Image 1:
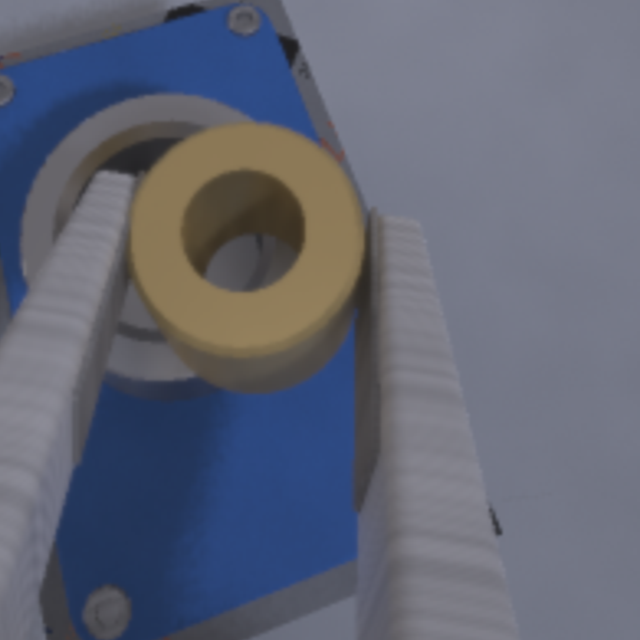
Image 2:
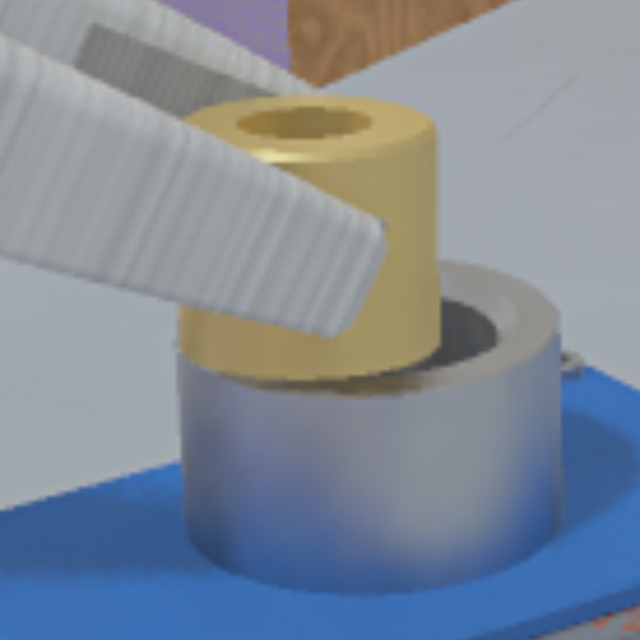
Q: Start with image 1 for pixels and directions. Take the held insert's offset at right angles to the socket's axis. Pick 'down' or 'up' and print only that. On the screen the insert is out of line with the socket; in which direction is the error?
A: down
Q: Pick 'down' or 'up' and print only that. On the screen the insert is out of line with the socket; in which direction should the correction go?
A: up
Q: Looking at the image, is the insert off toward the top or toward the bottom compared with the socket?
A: It's off toward the bottom of the image.
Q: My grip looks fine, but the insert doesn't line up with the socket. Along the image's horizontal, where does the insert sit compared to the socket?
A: To the right of it.
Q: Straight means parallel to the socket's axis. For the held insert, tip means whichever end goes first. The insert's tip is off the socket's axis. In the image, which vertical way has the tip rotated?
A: Down
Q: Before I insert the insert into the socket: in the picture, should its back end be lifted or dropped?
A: Dropped
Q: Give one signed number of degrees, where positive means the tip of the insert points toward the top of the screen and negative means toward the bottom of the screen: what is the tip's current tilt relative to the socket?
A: -2
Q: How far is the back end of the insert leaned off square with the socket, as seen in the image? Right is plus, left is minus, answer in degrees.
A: -5°
